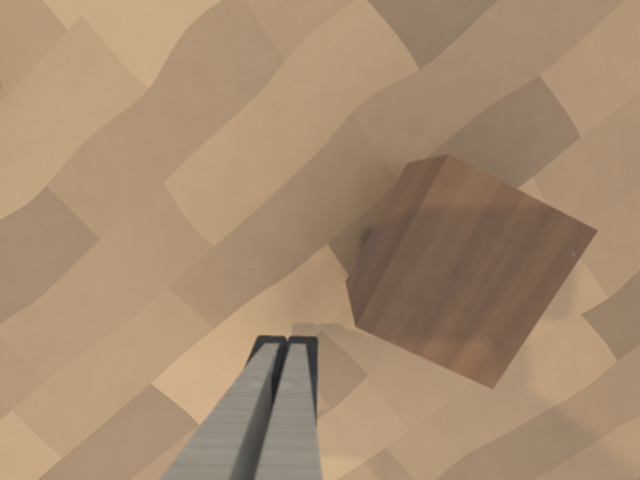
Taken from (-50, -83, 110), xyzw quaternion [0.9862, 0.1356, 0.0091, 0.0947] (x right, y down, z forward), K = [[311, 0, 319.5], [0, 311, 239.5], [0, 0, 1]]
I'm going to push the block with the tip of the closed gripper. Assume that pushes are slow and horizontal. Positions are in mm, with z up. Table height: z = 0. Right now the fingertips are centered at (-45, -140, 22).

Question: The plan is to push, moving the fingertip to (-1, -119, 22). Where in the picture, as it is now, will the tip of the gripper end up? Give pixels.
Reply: (444, 338)

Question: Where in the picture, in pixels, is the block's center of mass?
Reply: (444, 261)

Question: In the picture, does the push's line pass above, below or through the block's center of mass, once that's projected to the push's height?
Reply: Below it

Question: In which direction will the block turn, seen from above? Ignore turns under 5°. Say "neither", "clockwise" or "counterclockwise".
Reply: counterclockwise

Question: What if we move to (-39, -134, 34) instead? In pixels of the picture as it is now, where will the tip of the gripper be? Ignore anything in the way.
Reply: (310, 373)

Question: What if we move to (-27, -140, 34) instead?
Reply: (347, 404)

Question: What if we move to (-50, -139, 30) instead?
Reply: (269, 372)
